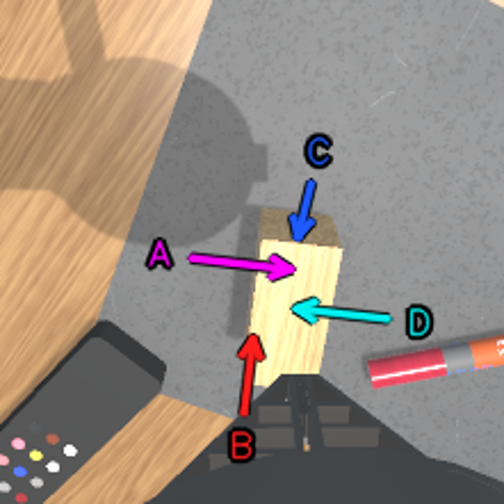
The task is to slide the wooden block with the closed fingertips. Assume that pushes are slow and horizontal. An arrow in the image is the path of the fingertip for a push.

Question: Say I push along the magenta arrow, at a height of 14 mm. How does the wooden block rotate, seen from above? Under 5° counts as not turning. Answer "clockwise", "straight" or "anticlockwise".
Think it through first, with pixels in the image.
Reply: The push goes from (192, 258) to (290, 269).
In the image, it goes mostly right.
The center of mass is at (288, 298). Projected to the push's height, it's at (287, 290).
The push's line passes above the center of mass.
Pushing right, above the center of mass, turns it clockwise.
Answer: clockwise
